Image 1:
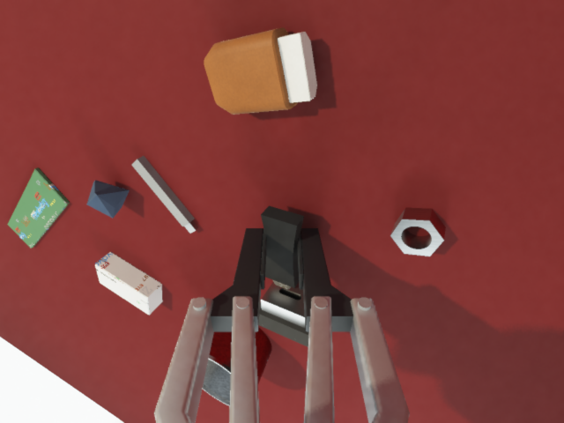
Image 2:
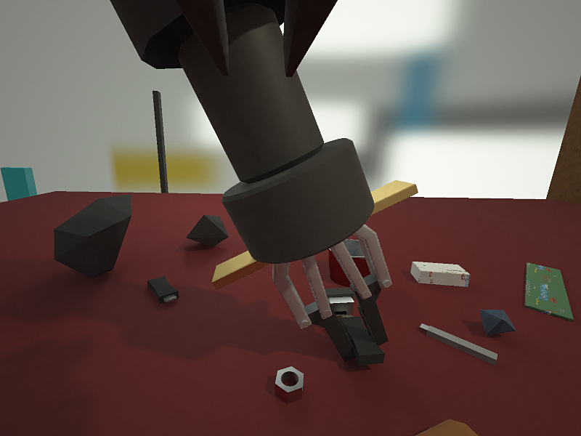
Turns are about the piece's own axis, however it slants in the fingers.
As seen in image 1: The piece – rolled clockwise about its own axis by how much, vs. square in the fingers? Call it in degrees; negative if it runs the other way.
26
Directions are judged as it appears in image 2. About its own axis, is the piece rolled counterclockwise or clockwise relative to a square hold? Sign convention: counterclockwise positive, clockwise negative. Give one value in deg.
-26
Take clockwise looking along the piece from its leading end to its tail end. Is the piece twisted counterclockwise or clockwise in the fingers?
counterclockwise
